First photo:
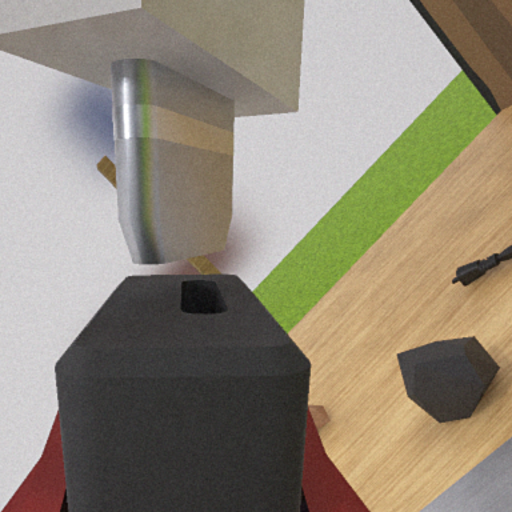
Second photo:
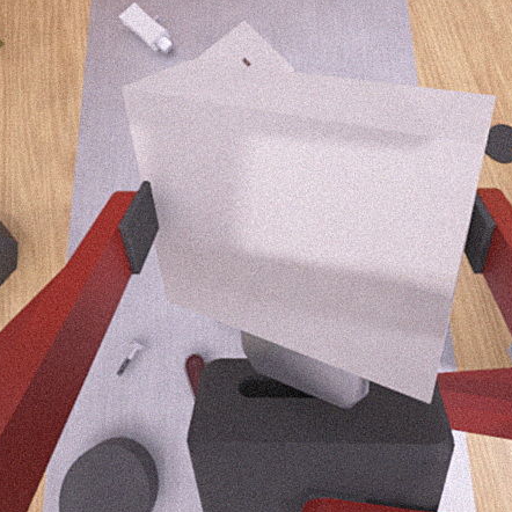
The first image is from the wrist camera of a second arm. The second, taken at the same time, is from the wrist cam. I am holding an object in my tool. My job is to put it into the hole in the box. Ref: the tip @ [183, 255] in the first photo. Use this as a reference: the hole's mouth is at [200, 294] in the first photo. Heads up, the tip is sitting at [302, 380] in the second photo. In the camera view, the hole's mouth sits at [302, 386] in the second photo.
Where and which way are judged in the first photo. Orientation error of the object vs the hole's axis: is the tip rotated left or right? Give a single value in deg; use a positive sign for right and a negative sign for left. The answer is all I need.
0
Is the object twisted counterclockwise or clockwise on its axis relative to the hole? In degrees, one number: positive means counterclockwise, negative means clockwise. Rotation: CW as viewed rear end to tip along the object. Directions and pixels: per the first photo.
-25
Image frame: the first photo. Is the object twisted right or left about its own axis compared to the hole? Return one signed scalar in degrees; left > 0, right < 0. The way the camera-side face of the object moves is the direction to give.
25
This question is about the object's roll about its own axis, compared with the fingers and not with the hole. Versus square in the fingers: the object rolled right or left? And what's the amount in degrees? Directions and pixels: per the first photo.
25° left
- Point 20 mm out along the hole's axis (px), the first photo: [201, 153]
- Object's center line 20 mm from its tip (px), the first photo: [182, 107]
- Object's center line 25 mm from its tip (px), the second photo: [301, 304]
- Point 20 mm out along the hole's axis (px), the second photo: [301, 330]
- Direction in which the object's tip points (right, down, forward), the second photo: [0.03, 0.88, 0.48]
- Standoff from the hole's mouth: 0.59 cm
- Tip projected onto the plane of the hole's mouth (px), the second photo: [302, 396]
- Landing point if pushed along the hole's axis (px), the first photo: [184, 294]
